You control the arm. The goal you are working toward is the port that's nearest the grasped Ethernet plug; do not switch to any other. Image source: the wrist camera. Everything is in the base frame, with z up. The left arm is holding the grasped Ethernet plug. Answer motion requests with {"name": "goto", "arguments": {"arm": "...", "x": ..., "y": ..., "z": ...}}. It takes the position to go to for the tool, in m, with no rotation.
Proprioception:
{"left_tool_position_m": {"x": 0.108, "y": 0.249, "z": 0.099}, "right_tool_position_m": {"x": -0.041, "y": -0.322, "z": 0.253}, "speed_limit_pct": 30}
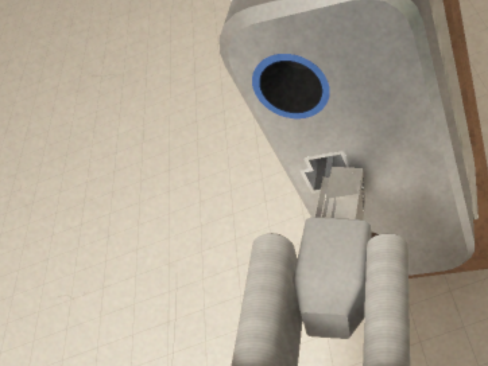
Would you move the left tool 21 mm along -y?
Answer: {"name": "goto", "arguments": {"arm": "left", "x": 0.108, "y": 0.228, "z": 0.099}}
